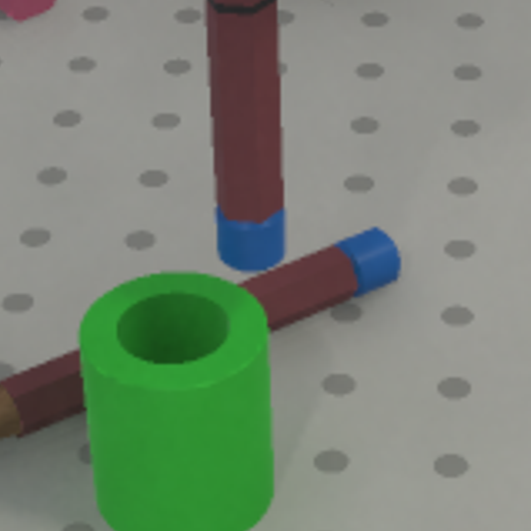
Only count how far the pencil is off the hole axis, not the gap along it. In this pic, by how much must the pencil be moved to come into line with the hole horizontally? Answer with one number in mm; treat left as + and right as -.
+13 mm
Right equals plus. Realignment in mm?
-13 mm
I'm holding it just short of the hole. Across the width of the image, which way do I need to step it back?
To the left.
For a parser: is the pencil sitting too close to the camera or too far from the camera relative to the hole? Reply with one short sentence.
It is too far from the camera.
